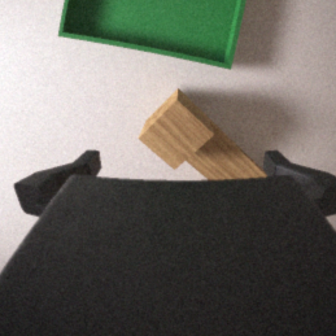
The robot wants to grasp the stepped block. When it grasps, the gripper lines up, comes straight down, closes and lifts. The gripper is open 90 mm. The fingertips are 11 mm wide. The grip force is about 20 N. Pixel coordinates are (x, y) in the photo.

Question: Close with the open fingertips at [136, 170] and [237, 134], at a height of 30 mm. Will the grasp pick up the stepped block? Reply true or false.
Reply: false
